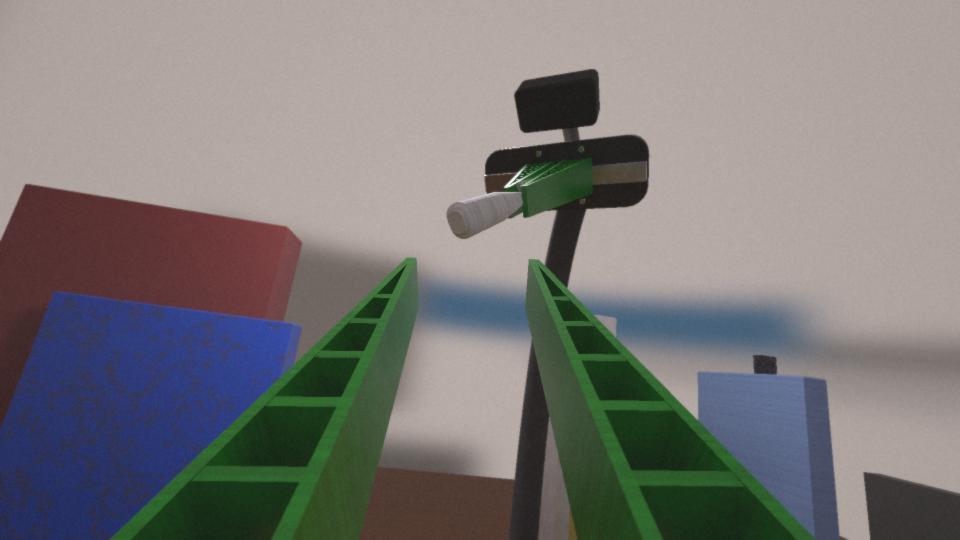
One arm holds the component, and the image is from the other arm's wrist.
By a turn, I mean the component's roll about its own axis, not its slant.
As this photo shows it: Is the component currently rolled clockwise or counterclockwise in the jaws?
Counterclockwise
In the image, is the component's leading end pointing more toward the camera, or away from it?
Toward
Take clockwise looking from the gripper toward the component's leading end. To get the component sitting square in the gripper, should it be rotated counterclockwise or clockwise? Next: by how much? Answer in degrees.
Counterclockwise, 18°
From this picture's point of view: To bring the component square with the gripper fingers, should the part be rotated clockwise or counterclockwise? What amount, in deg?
Clockwise, 18°
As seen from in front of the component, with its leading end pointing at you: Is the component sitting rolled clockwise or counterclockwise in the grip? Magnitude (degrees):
Counterclockwise, 18°
